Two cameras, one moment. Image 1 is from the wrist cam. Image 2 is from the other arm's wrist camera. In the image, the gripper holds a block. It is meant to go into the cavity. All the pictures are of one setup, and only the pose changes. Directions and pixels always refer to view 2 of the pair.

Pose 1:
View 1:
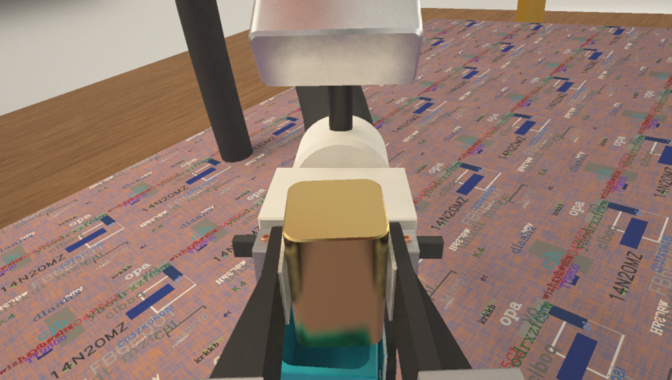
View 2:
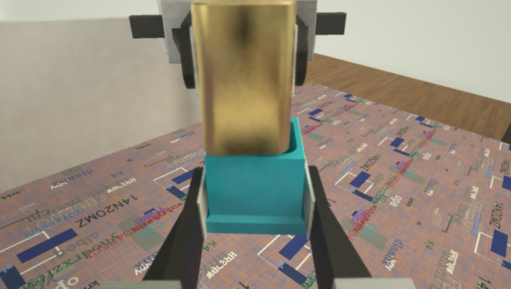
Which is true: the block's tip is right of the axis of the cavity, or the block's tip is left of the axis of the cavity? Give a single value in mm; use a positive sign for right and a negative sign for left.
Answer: -3.4

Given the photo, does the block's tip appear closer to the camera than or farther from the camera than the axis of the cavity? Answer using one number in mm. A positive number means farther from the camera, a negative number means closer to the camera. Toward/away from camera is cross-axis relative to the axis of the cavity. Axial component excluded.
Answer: -4.7

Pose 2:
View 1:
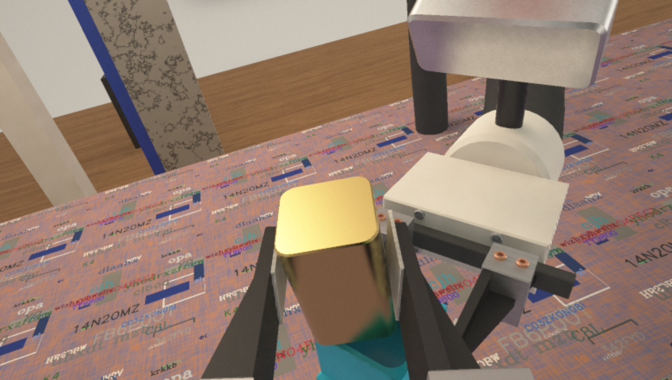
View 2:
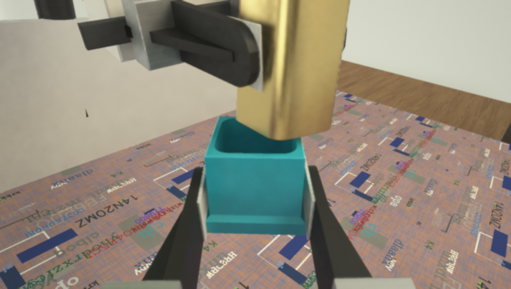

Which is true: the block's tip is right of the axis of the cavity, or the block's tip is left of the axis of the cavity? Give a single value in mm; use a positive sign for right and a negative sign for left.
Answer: +8.5

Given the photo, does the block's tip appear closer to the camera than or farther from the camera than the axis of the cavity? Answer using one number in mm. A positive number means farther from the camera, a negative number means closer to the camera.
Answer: +2.0
